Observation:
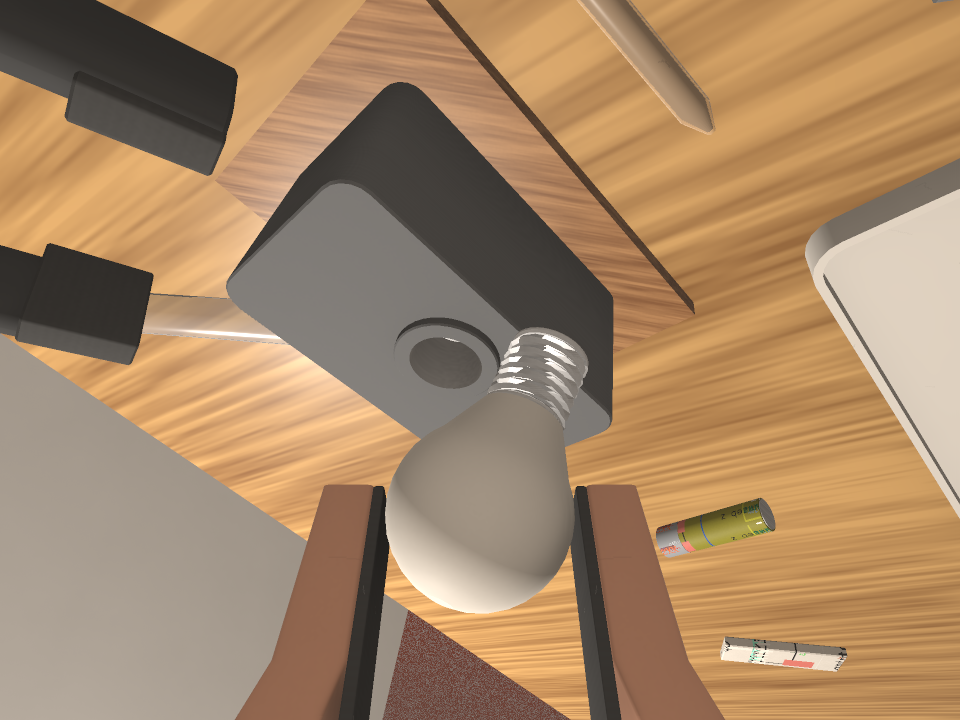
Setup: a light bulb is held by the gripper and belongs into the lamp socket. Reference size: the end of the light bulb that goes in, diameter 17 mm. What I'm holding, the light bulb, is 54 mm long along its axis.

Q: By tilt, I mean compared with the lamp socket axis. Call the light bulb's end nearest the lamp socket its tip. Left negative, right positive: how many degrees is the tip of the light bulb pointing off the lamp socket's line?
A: 13.3°
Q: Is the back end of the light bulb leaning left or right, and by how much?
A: Left, 13.3°
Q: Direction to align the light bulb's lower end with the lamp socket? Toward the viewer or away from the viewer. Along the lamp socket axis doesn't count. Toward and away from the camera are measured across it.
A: away
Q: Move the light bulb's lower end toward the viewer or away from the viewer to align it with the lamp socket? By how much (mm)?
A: 21 mm away
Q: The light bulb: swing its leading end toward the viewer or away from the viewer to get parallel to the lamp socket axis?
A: away
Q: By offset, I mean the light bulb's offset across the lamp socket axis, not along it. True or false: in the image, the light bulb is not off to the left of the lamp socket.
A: True
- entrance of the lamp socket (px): (445, 364)
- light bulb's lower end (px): (551, 352)
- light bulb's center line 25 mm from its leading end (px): (505, 454)
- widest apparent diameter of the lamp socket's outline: 74 px
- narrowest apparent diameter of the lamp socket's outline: 49 px
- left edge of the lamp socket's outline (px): (409, 357)
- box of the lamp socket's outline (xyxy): [409, 337, 481, 388]
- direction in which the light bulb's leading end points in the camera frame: [0.40, -0.77, 0.50]
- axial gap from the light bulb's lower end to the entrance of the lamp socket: 10 mm
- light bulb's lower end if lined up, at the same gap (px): (437, 395)
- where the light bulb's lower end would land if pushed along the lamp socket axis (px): (554, 319)
